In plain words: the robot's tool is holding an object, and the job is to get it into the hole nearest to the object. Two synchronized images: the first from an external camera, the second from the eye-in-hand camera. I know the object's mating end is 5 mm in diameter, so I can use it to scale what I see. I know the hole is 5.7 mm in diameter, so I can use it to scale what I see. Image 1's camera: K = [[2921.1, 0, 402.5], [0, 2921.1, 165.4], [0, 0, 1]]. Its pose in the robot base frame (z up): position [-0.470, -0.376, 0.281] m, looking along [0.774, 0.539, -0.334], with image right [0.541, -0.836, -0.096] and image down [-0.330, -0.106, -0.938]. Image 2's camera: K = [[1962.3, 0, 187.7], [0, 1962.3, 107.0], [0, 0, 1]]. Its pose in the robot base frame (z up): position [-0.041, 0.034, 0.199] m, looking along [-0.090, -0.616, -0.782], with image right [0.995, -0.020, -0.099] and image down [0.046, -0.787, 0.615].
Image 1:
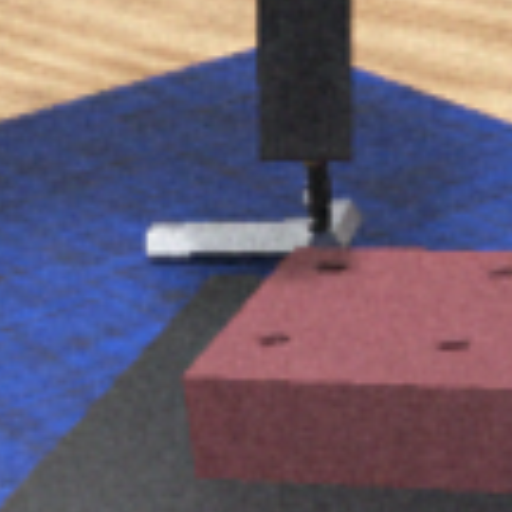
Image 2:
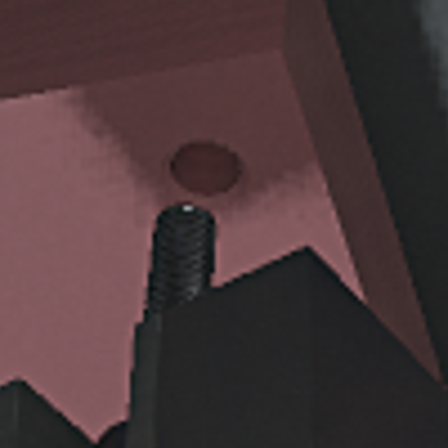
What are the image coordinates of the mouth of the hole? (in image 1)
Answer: (332, 266)
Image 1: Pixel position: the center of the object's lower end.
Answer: (320, 229)
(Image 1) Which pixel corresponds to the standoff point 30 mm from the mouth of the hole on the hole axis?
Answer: (315, 117)
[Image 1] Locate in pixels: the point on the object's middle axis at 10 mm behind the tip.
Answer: (318, 179)
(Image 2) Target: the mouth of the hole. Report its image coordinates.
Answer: (204, 175)
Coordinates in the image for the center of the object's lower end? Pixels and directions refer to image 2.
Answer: (185, 225)
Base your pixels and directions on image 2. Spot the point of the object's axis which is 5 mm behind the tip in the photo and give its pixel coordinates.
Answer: (181, 272)
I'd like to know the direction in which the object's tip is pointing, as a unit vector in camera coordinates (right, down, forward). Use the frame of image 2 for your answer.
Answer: [0.07, -0.66, 0.75]
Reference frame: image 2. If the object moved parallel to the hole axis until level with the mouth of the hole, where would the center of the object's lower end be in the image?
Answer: (195, 161)
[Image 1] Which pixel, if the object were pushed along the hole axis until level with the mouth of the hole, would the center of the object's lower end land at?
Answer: (324, 266)
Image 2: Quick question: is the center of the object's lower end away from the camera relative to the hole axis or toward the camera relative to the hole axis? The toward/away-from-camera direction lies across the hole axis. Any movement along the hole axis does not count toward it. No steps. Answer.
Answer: Toward
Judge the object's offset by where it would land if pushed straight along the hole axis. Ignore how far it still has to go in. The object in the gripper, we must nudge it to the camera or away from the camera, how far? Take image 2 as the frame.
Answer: Away from the camera, 1.3 mm.
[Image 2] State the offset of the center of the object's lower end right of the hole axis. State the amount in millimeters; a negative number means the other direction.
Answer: -0.9
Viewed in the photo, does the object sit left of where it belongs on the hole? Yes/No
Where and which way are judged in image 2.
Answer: Yes
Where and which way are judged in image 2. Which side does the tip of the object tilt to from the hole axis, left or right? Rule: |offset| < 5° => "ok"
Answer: ok
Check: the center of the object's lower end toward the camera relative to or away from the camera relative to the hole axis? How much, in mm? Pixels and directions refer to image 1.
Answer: Away, 0.2 mm
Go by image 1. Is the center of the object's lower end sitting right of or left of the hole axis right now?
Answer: Left
